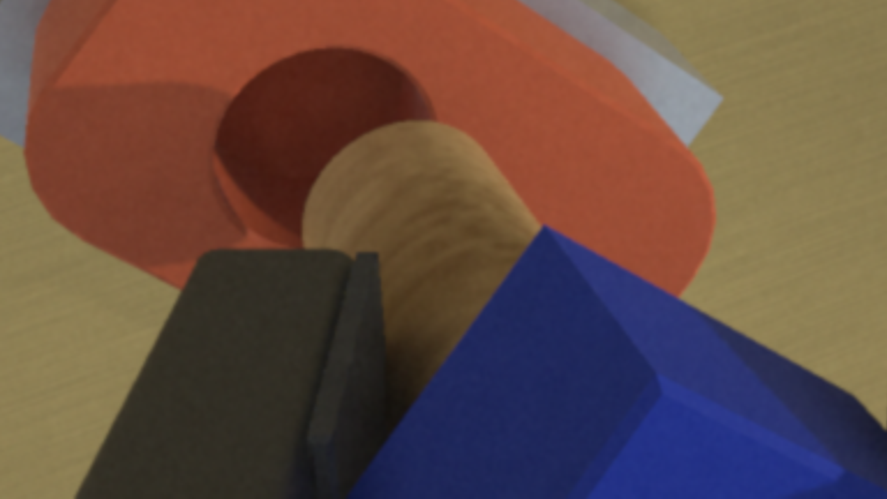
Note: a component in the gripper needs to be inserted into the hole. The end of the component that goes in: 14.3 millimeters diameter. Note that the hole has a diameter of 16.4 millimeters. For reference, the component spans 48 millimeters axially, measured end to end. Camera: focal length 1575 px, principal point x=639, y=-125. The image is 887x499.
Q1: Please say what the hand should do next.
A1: Tilt the component's rear end 4.8° left and 4.1° closer to the camera, pivoting on its tip. Move the component 3.4 mm left and 2.2 mm closer to the camera. Then slide it straight in.
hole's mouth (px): x=326, y=152
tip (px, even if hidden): x=396, y=202
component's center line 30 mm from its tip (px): x=547, y=454
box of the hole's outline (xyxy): [213, 50, 433, 251]
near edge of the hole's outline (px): x=290, y=57
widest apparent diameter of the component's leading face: 154 px
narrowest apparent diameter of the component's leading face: 126 px
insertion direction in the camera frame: [-0.32, -0.25, 0.91]
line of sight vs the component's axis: 32.6°
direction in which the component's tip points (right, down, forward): [-0.41, -0.28, 0.87]
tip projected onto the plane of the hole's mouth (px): x=379, y=160
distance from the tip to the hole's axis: 4.1 mm
